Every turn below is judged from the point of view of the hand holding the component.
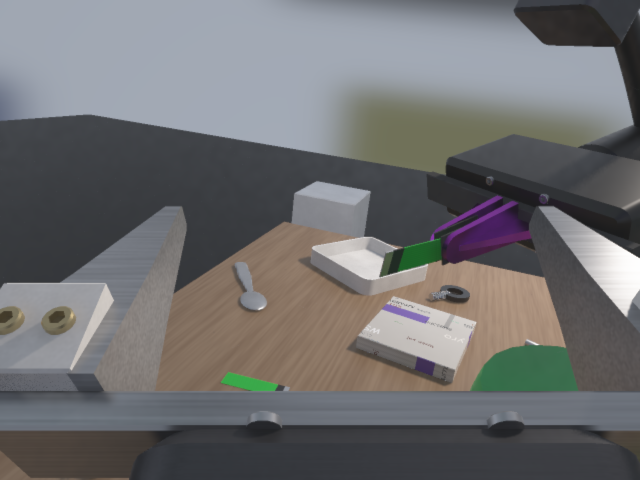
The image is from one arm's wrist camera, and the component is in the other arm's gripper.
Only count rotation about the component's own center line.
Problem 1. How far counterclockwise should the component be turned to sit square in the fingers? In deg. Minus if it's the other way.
-16
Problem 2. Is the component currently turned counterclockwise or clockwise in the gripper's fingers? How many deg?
Counterclockwise, 16°
